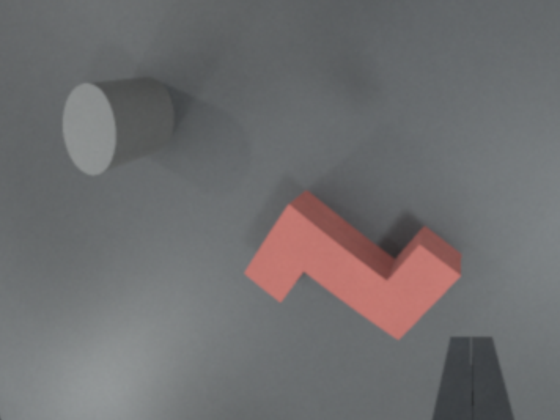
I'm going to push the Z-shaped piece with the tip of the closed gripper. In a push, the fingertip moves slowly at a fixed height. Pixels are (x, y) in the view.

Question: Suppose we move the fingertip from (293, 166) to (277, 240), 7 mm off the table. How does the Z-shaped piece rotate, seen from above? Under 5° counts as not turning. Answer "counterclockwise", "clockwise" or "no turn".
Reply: counterclockwise
